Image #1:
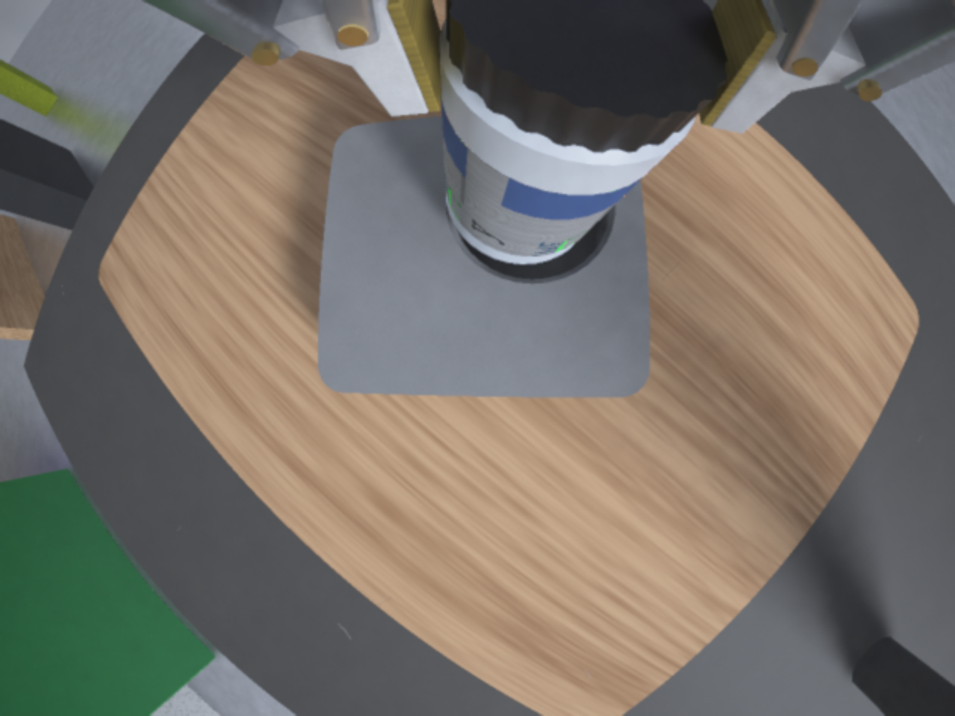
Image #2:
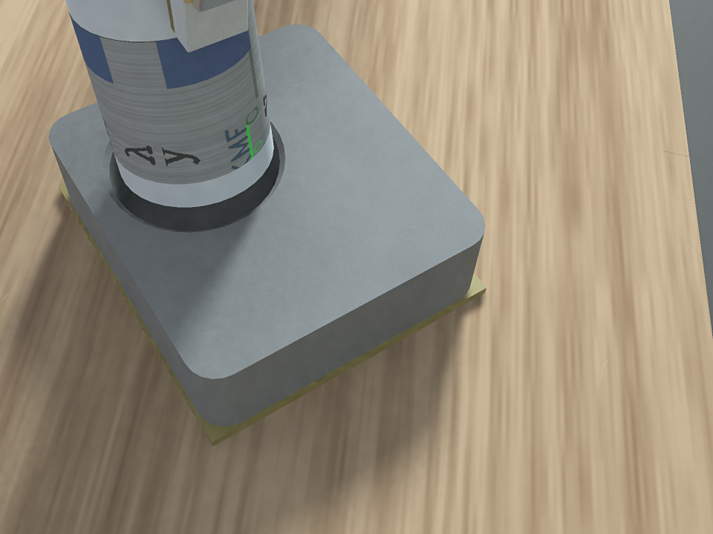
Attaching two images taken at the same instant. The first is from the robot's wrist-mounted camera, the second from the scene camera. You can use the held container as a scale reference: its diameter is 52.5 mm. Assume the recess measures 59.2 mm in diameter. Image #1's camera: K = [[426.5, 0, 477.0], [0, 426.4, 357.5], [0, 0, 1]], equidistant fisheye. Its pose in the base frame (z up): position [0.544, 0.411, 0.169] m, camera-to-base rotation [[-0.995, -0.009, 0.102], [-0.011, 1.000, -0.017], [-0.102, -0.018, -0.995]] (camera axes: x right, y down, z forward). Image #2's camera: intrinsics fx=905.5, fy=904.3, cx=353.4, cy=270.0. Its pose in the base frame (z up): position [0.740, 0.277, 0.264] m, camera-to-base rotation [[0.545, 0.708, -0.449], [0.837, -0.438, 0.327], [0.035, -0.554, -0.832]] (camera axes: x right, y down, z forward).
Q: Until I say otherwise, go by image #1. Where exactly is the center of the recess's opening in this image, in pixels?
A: (530, 200)
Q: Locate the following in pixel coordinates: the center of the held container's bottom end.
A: (519, 194)
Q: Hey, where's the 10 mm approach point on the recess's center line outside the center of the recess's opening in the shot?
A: (531, 190)
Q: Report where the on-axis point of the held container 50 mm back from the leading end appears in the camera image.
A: (548, 122)
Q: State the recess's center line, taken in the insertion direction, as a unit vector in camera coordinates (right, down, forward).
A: [0.10, 0.02, 0.99]
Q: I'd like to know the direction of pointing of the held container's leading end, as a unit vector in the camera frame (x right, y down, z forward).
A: [-0.05, 0.01, 1.00]
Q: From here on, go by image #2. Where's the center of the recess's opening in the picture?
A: (194, 159)
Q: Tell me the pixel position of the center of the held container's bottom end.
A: (197, 157)
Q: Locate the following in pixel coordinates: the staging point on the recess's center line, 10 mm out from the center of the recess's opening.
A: (191, 139)
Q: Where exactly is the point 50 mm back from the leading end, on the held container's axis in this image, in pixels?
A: (169, 31)
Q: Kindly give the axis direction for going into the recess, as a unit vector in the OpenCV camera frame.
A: [-0.03, 0.55, 0.83]
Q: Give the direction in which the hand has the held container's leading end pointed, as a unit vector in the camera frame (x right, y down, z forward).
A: [0.04, 0.66, 0.75]
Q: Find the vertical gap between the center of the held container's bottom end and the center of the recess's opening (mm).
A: 5.2 mm
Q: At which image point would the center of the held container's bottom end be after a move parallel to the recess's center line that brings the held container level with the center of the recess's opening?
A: (199, 167)
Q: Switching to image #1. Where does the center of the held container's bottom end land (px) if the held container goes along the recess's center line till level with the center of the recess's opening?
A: (519, 200)
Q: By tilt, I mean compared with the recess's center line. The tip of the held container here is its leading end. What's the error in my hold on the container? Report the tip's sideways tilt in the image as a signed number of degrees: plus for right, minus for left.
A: -9°
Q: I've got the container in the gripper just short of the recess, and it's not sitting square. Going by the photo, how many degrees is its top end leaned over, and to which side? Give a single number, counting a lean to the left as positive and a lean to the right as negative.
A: -9°
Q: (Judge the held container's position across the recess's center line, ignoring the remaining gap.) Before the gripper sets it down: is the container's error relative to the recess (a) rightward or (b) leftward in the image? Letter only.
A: b
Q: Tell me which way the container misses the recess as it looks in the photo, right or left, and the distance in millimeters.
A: Left, 4.1 millimeters
